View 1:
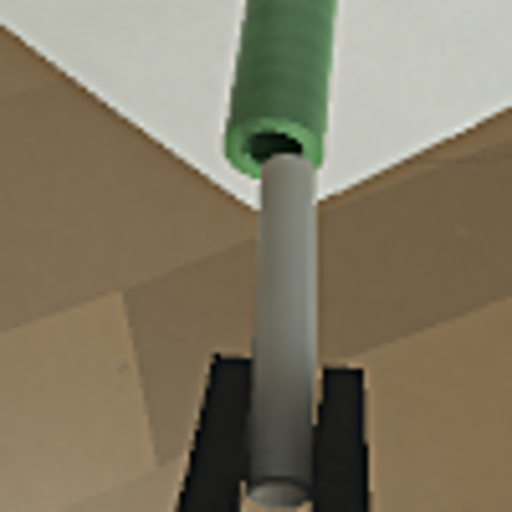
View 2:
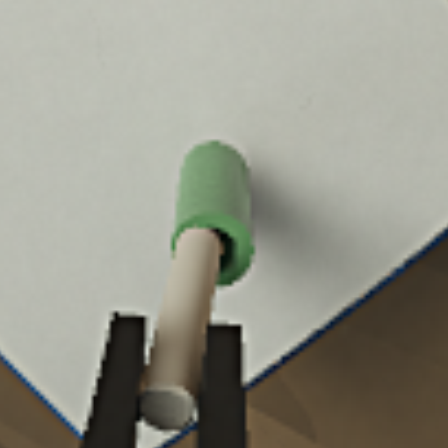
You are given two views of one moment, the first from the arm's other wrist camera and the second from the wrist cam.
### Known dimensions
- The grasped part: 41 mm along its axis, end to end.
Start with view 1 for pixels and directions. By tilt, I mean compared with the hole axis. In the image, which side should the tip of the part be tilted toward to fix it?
Right
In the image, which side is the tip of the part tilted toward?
Left
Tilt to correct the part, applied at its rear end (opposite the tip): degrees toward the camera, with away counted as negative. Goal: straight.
-6°
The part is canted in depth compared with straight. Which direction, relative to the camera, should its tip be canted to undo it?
Toward the camera
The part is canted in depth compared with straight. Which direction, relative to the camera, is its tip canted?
Away from the camera
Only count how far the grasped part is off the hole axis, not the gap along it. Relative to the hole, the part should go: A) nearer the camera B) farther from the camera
A
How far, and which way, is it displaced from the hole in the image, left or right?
2 mm right
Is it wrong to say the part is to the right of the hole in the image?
No
